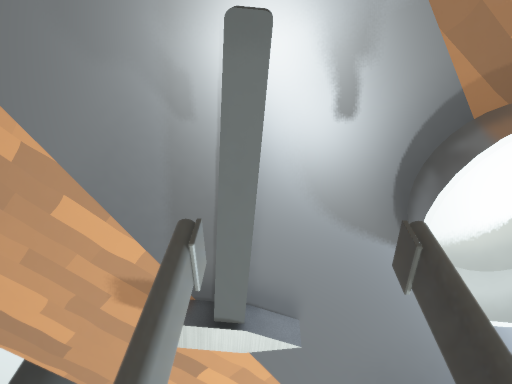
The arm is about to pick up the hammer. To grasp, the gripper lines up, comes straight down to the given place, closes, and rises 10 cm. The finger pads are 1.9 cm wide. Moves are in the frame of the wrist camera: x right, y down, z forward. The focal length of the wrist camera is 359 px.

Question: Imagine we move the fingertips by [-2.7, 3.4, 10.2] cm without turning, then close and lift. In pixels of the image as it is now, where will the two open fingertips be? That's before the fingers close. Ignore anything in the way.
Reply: [184, 272] and [288, 274]

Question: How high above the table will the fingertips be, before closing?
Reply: 1.1 cm

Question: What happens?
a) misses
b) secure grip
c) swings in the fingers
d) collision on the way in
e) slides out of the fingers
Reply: b
